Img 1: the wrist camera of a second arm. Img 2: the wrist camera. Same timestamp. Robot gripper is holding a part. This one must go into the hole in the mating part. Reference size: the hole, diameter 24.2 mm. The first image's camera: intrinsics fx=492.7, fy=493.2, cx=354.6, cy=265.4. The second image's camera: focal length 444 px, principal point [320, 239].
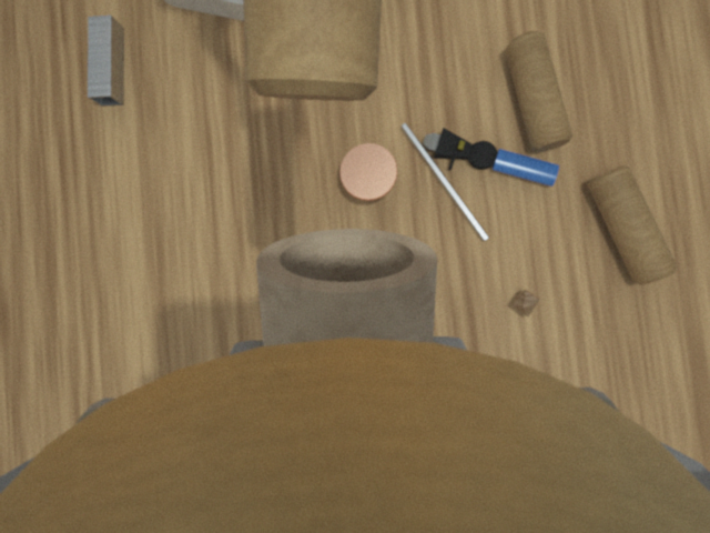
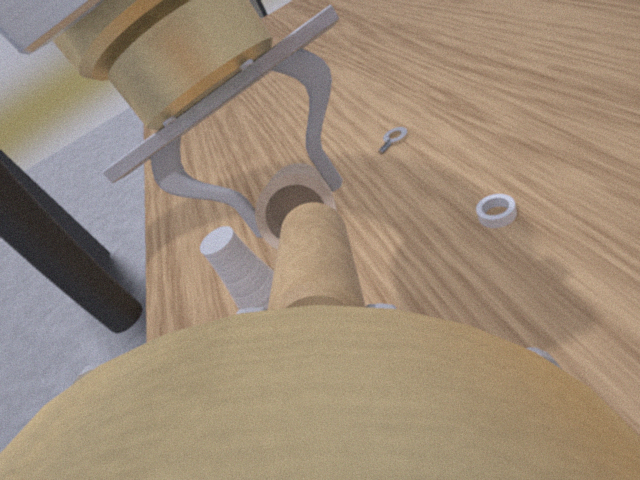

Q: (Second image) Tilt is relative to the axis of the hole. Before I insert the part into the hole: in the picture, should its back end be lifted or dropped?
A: Lifted
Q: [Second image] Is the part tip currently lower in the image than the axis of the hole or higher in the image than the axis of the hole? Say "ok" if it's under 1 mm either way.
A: ok
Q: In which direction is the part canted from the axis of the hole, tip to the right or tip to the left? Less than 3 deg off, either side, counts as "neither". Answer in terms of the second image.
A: neither
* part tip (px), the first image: [312, 97]
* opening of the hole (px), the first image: [346, 255]
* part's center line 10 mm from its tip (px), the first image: [312, 32]
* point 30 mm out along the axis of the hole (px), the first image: [343, 77]
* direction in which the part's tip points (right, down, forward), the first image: [-0.04, 0.96, 0.28]
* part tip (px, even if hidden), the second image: [313, 232]
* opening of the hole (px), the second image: [296, 215]
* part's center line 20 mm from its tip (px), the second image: [314, 254]
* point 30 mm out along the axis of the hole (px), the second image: [292, 233]
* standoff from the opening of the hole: 26.8 mm
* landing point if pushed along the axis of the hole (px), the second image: [313, 216]
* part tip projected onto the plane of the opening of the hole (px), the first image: [318, 248]
